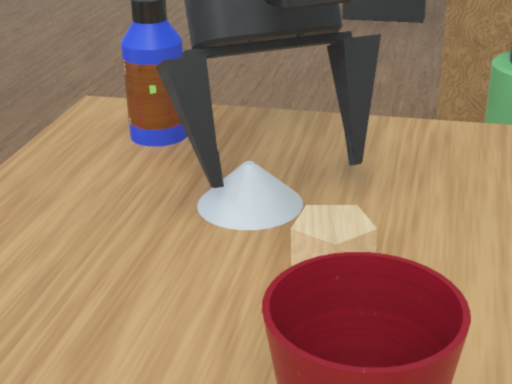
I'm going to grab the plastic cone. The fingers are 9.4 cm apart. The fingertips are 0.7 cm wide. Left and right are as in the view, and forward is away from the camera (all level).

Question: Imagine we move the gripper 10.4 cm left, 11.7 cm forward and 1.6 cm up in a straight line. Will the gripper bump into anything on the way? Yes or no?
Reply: Yes
